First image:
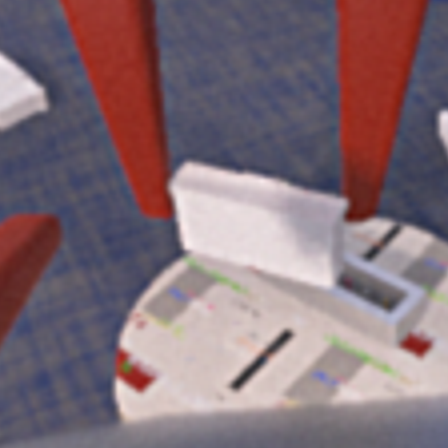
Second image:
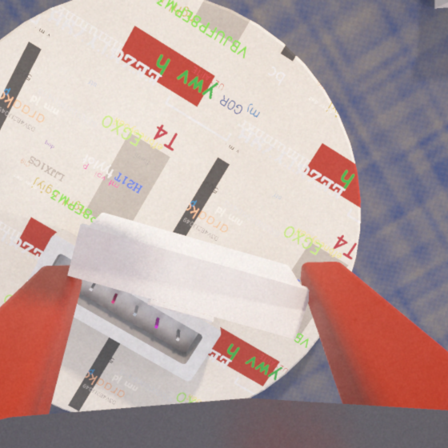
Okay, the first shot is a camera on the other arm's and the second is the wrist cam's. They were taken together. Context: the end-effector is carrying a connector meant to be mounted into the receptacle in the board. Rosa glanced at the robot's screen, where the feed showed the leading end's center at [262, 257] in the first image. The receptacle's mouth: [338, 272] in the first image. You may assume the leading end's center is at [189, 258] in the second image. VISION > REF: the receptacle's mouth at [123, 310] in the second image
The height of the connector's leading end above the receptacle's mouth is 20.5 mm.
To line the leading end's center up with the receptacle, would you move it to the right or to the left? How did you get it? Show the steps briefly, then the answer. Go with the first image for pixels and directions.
Leading end at [262, 257], receptacle at [338, 272]
Gap along the axis ≈ 20.5 mm
Pushed straight in, it lands at [270, 315]
Its miss has a component of 72.0 px to the left
Scale that way ≈ 3.88 px/mm
Offset = 72.0 / 3.88 = 18.6 mm
So: Right
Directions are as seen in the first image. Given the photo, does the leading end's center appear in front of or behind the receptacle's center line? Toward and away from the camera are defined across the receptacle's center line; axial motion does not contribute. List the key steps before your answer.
The first image: leading end at [262, 257], receptacle at [338, 272]
The second image: leading end at [189, 258], receptacle at [123, 310]
Let g be the gap along the axis, d the offset away from the first image's camera, and s the offset to the right in the first image
s ≈ -18.5 mm
In the first image it looks 4.3 mm out along the axis: 0.71 g + 0.7 d + 0.04 s = 4.3
In the second image it looks -13.9 mm out along the axis: 0.3 g + 0.82 d + 0.48 s = -13.9
Solving: g = 20.5 mm, d = -13.6 mm
So: In front
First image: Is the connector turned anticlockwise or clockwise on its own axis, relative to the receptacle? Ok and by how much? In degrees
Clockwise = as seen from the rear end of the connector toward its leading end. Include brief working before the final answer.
Across its leading end, its midline runs from [191, 238] to [339, 277]
Matched to the receptacle, that would run from [203, 225] to [328, 291]
So it's rolled about 15° anticlockwise
So: 15° anticlockwise
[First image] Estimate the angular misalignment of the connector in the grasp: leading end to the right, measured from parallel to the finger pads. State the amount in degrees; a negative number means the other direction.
-1
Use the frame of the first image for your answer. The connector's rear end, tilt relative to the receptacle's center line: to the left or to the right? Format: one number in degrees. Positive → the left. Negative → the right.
0
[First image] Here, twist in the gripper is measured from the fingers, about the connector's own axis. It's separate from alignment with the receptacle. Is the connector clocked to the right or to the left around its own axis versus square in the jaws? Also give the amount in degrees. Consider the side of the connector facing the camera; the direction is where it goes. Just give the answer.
17° left
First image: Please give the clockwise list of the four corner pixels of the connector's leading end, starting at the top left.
[199, 227], [346, 265], [332, 290], [183, 249]
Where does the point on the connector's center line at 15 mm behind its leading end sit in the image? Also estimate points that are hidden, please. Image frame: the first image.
[257, 210]
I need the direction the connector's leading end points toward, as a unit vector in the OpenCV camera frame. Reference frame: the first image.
[0.00, 0.73, 0.69]
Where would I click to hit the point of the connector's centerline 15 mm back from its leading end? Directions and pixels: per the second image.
[189, 276]
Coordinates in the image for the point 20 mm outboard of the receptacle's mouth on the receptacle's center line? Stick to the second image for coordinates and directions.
[113, 337]
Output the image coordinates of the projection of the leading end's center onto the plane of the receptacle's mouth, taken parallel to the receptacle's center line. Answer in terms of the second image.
[190, 240]
